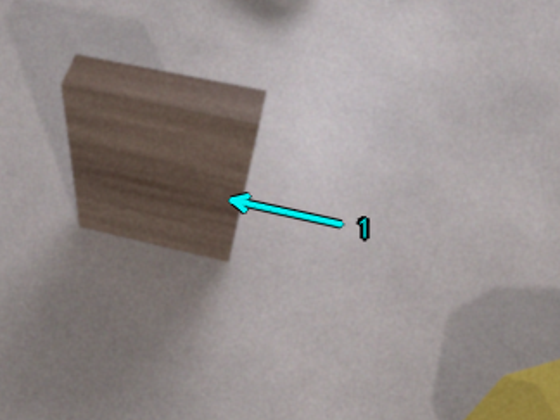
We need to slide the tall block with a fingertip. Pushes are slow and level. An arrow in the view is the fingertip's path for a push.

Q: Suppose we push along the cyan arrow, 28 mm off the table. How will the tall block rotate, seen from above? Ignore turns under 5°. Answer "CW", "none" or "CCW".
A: none
